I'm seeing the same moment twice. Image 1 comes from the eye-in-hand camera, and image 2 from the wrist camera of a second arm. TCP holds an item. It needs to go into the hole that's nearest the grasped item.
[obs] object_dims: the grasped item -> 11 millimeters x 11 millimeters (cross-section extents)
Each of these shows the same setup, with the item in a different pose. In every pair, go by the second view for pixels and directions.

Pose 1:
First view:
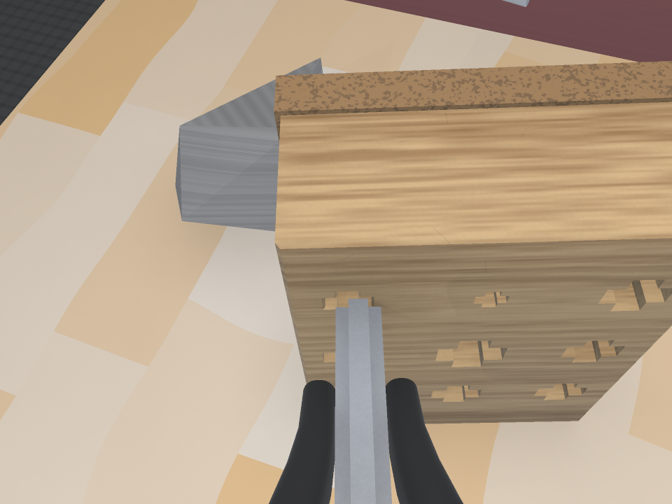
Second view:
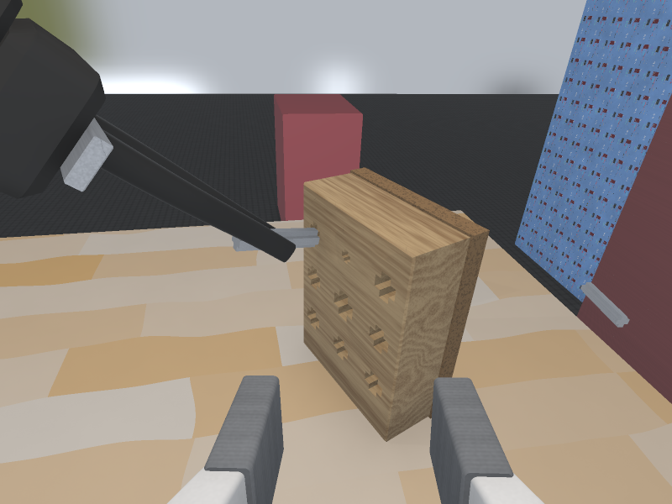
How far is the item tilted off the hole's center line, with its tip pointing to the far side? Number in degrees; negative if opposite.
6.5
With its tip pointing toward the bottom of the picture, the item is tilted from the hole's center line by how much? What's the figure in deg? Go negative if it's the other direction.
10.8
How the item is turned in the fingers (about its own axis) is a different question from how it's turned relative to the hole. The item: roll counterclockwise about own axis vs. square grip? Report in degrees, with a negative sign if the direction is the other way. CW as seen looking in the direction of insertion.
-0.1

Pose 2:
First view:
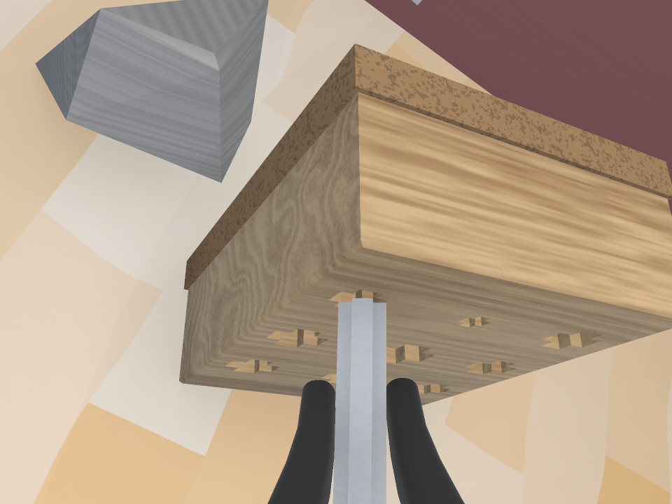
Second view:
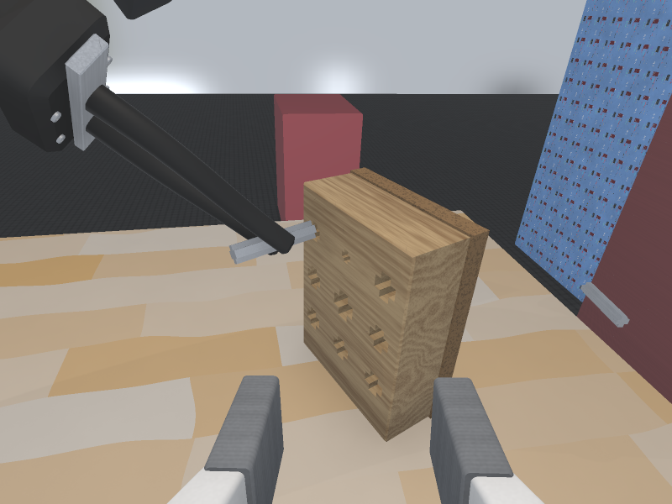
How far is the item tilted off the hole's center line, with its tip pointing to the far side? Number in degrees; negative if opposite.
-1.9
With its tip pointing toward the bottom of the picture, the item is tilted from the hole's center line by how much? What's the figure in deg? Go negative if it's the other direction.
-3.1
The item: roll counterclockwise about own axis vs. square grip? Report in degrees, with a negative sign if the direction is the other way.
0.1

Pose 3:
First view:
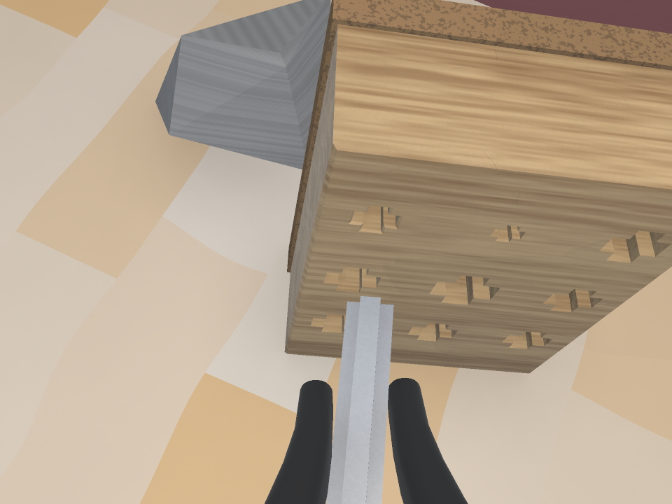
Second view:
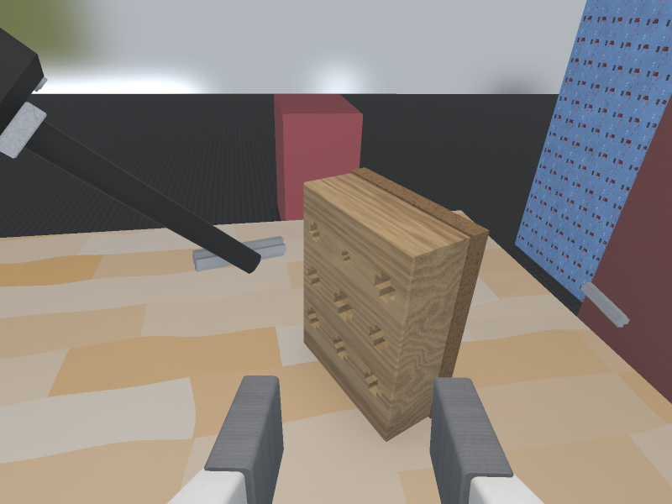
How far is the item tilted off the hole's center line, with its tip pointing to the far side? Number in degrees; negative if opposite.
-2.2
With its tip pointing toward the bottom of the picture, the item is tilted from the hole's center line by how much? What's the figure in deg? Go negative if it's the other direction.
4.9
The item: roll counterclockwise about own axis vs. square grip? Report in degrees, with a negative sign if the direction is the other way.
-0.4
